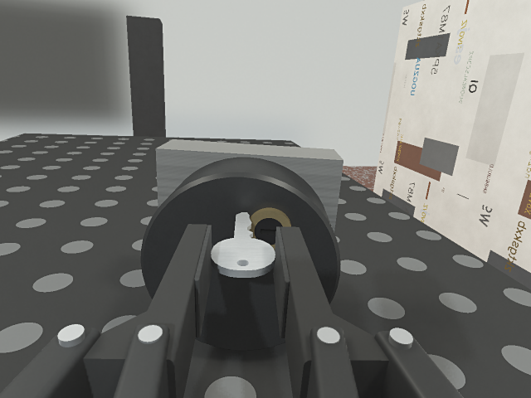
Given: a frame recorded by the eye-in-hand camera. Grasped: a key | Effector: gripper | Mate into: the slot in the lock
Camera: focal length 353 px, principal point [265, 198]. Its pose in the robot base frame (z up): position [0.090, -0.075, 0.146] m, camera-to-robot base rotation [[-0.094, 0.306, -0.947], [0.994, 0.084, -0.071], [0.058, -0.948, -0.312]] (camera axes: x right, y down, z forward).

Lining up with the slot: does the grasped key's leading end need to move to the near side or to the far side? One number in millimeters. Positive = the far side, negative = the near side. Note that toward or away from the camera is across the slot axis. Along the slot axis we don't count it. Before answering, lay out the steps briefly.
Tip at [244, 214], slot at [269, 231]
Gap along the axis ≈ 0.3 mm
Pushed straight in, it lands at [244, 213]
Its miss has a component of 14.3 px to the near side
Scale that way ≈ 2.05 px/mm
Offset = 14.3 / 2.05 = 7.0 mm
Answer: 7.0
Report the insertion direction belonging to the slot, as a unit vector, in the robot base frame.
[-1.00, -0.07, 0.00]
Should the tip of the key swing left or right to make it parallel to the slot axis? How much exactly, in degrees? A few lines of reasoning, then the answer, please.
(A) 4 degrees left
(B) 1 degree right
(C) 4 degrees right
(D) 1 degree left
Tip at [244, 214]
30 mm back along its center line: [243, 247]
If it were straight, that would be at [237, 242]
The difference has a component of 6.3 px right
At about 2.71 px/mm, that's 6.3 / 2.71 = 2.3 mm
Its back end leans asin(2.3 / 30) = 4° that way, so its tip points left
Answer: C
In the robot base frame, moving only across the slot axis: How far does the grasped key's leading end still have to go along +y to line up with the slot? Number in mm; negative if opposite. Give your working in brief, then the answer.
Move right ≈ 12.1 mm, along [-0.07, 1.00, -0.07]
Move to the far side ≈ 7.0 mm, along [0.00, -0.07, -1.00]
y: 12.1 × 1.0 + 7.0 × -0.07 = 11.6 mm
Answer: 11.6
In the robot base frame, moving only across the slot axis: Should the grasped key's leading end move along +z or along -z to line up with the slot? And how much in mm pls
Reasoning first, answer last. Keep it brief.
Move right ≈ 12.1 mm, along [-0.07, 1.00, -0.07]
Move to the far side ≈ 7.0 mm, along [0.00, -0.07, -1.00]
z: 12.1 × -0.07 + 7.0 × -1.0 = -7.8 mm
Answer: 7.8 mm -z
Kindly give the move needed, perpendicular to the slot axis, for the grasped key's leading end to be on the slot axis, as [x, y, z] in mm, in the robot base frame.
[-0.8, 11.5, -7.9]
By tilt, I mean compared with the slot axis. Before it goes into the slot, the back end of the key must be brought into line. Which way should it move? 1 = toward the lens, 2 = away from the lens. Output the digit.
1
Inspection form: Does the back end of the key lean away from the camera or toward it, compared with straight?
The back end leans 3° away from the camera.
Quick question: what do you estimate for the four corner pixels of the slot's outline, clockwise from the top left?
[260, 228], [278, 229], [277, 234], [260, 233]
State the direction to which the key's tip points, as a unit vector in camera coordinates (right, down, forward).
[-0.04, -0.37, 0.93]
